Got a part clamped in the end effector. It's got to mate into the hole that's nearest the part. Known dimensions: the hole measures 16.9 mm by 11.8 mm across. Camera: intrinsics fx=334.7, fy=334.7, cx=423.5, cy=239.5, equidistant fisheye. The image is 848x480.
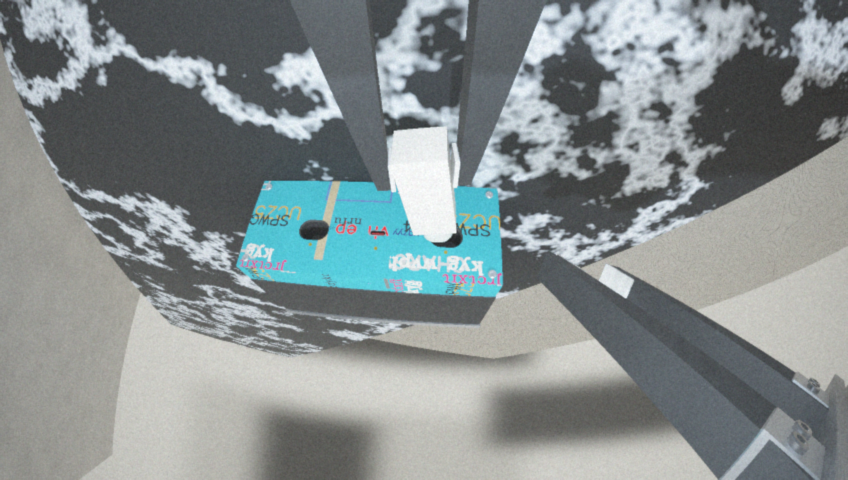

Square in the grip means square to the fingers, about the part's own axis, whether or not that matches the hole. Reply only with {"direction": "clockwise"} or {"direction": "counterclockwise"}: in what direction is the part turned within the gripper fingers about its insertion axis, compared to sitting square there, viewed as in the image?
{"direction": "clockwise"}

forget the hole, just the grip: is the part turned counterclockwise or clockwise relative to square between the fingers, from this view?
clockwise

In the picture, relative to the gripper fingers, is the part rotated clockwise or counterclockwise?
It's rotated clockwise.

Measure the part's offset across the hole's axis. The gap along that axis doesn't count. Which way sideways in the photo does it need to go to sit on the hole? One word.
right

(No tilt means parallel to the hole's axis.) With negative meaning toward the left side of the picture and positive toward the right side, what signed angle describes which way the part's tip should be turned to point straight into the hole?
-8°
